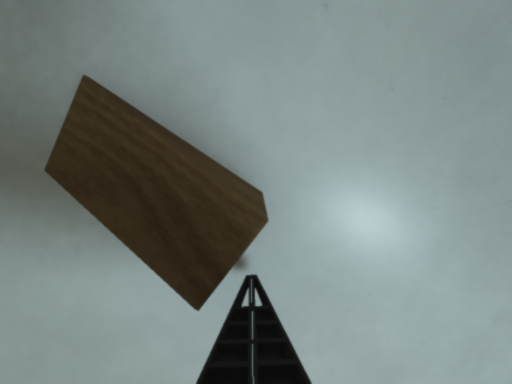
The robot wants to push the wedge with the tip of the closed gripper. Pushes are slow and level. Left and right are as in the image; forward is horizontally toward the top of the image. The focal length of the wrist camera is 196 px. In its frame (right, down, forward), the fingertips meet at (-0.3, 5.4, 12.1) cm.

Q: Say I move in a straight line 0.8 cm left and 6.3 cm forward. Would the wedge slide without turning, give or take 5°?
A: No
